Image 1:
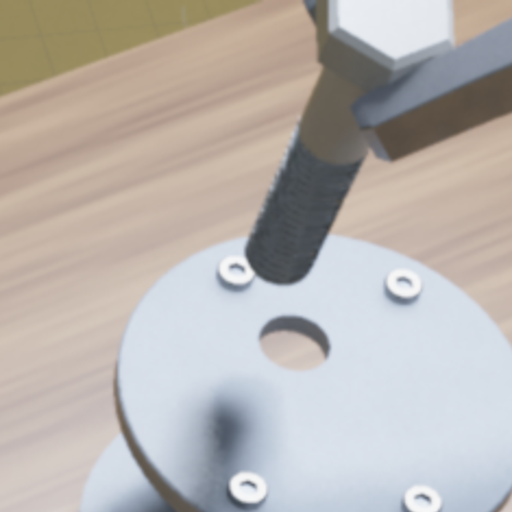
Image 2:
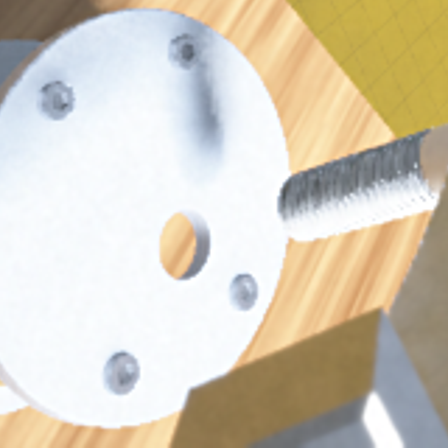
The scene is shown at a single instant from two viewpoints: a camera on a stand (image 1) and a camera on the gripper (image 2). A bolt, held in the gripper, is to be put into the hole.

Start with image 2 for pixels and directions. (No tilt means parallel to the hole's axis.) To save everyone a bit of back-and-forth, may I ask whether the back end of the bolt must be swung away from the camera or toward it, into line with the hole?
Away
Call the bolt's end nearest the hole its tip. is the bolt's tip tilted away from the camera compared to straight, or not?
yes
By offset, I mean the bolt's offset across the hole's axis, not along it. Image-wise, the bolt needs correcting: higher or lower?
Lower
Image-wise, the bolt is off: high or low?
High
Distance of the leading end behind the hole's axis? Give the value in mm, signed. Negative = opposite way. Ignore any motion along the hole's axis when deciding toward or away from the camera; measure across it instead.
6.2
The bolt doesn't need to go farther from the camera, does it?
No, it doesn't.
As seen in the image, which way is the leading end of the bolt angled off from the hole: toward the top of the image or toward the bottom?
bottom
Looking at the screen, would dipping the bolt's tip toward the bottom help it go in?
No
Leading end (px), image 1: (278, 257)
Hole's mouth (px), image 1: (294, 342)
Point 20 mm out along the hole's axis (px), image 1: (318, 264)
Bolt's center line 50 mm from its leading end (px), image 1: (358, 81)
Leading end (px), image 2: (301, 206)
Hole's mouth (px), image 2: (185, 244)
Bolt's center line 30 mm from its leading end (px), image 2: (419, 171)
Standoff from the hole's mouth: 23.7 mm
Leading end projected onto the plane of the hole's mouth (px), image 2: (212, 214)
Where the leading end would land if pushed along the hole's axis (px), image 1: (251, 350)
